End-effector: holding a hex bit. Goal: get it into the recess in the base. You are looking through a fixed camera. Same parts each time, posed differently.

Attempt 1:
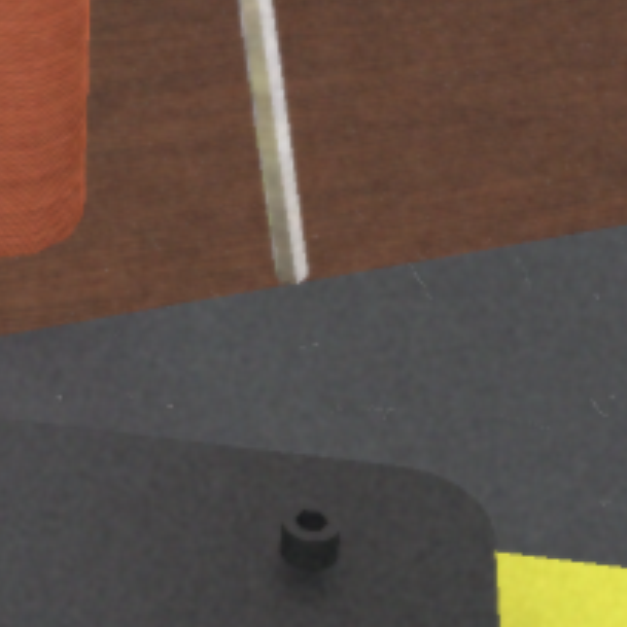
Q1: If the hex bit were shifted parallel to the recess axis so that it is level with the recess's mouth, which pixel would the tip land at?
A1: x=273, y=516

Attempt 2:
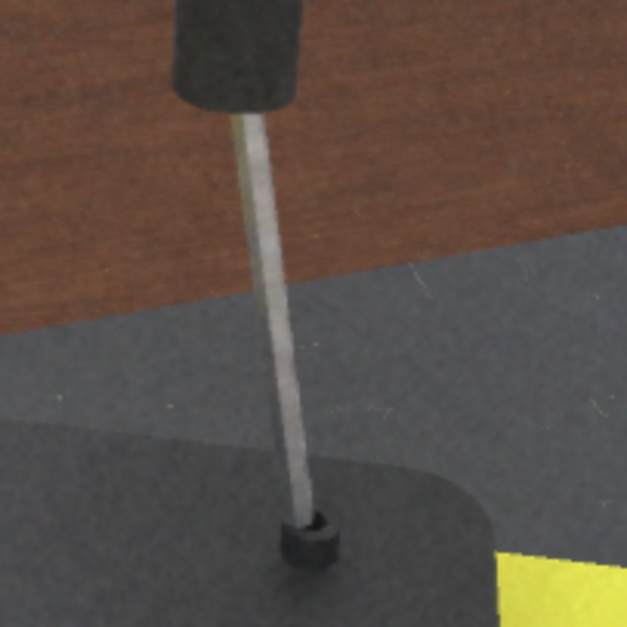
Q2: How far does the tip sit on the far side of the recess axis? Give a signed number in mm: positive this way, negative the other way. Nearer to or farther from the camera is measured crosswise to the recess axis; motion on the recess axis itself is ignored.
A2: -0.4
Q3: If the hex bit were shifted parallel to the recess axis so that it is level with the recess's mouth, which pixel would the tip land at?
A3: x=299, y=522
